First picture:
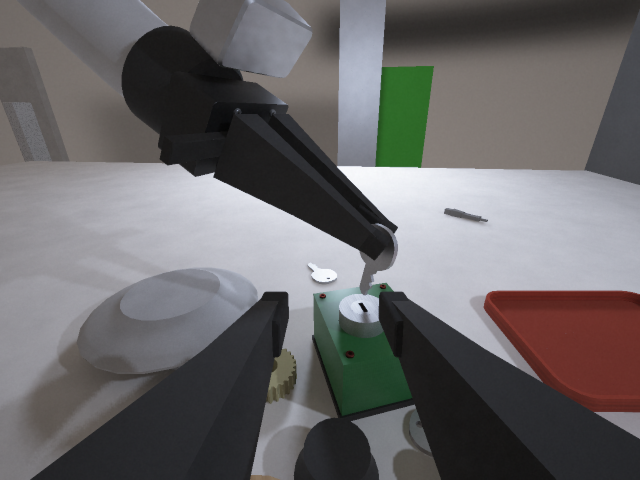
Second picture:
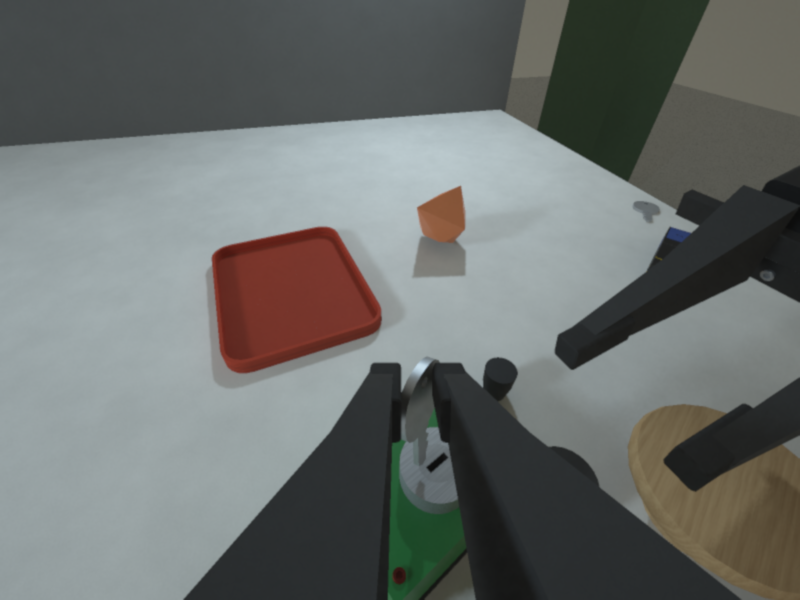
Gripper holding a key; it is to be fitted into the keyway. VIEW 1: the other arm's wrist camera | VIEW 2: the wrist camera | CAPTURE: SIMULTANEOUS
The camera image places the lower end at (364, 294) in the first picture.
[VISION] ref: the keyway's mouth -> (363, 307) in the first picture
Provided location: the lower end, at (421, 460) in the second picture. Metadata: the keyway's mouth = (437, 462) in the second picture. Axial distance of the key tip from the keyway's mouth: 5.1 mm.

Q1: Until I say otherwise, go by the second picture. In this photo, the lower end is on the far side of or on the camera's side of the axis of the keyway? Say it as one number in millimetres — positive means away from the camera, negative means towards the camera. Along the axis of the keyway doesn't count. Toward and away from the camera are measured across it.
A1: -3

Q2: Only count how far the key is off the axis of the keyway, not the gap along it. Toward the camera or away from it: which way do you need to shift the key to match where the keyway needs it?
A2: Away

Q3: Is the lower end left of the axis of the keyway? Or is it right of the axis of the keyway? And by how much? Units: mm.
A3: 6 mm left

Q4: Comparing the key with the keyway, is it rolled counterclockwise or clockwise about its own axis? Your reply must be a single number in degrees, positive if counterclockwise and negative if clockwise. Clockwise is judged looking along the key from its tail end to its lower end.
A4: 22

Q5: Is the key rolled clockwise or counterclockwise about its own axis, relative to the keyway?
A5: Counterclockwise

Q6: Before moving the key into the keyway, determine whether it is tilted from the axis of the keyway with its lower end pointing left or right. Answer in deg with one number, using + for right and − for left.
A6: 5

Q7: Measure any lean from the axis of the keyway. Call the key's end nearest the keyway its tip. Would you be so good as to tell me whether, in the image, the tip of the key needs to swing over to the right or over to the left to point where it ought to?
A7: It needs to swing 5° over to the left.

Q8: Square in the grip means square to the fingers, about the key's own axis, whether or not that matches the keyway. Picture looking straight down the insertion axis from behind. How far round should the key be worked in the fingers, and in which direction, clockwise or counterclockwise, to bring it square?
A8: 29° counterclockwise

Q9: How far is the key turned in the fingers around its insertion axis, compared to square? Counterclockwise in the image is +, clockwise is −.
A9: -29°

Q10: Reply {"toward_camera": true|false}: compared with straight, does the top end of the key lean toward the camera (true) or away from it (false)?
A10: {"toward_camera": false}
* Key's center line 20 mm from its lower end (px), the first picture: (371, 266)
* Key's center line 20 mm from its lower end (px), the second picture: (420, 424)
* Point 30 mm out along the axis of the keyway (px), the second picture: (444, 422)
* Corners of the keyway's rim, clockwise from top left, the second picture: (425, 467), (443, 452), (448, 457), (430, 473)
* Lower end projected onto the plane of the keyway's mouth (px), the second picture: (421, 466)
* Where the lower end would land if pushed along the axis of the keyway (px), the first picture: (363, 301)
